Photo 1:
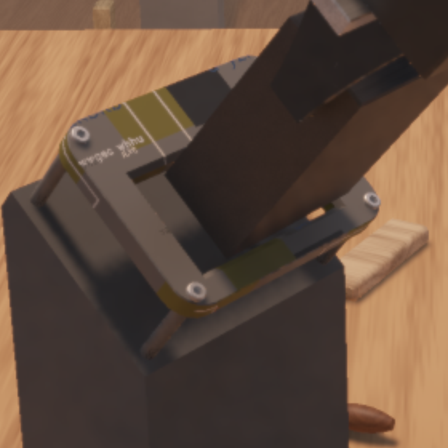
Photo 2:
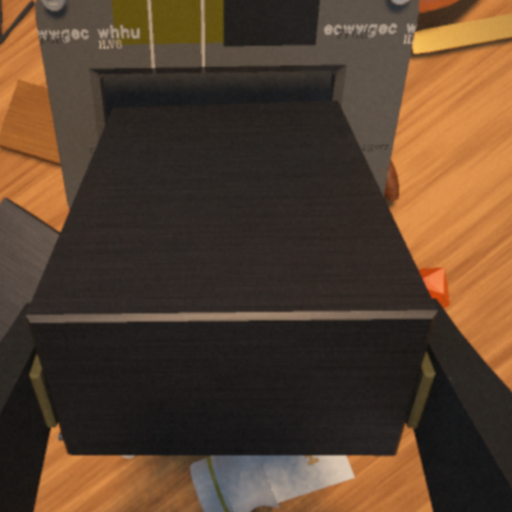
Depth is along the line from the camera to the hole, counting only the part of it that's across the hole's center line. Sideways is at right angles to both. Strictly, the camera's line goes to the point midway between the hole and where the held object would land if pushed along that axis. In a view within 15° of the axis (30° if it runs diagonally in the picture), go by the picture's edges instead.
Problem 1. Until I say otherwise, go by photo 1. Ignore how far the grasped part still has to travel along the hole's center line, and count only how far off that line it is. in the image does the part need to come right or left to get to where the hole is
left

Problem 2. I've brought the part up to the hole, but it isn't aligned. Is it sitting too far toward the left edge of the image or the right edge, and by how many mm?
The right edge, 3.5 mm

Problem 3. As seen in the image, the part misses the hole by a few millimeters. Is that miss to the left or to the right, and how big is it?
To the right, 3.5 mm

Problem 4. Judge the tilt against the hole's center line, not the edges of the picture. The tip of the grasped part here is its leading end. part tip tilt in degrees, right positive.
-2

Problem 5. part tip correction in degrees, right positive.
2
